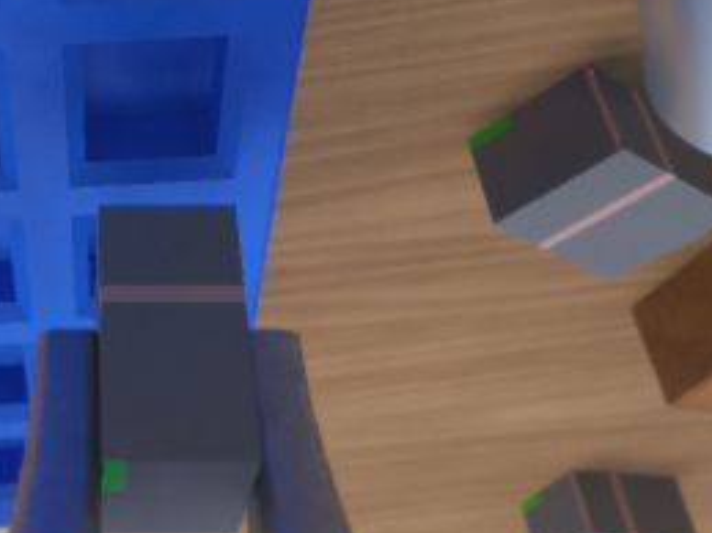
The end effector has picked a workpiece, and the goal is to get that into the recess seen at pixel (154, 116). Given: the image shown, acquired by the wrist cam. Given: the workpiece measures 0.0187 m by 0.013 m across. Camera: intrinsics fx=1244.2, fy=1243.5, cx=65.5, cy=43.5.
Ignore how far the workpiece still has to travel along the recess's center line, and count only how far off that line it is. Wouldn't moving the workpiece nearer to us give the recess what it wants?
Yes
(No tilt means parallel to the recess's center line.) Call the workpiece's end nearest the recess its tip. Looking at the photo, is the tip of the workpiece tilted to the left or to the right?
To the right.
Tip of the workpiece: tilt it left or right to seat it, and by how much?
Left by 3°
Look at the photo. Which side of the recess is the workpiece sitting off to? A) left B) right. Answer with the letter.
A
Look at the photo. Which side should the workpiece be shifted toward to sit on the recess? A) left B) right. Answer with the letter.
B
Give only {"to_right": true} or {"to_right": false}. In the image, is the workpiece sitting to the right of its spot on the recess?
{"to_right": false}
